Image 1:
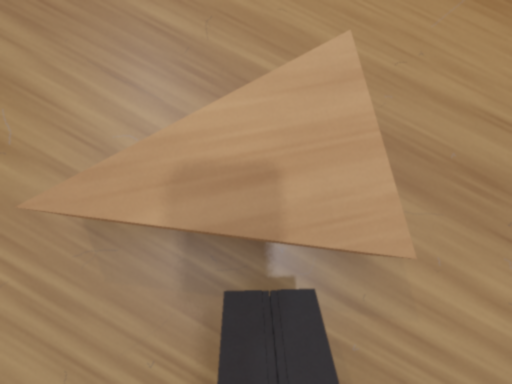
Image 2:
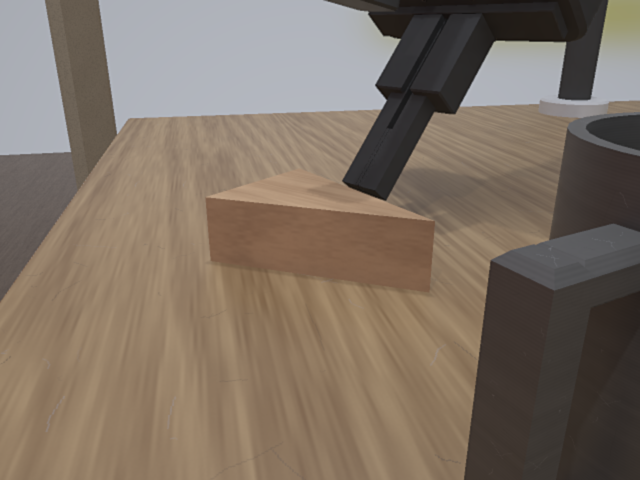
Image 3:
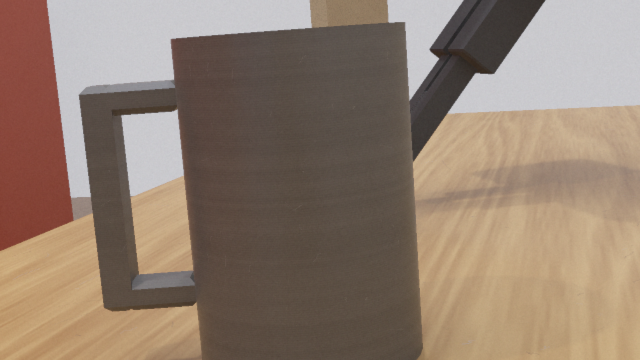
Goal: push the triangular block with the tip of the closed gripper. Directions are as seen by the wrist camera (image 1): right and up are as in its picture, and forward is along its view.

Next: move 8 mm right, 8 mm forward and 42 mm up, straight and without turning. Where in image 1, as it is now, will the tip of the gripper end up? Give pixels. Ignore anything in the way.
(291, 168)

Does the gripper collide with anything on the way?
Yes.

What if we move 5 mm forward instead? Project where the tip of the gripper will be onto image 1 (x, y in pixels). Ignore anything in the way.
(268, 298)
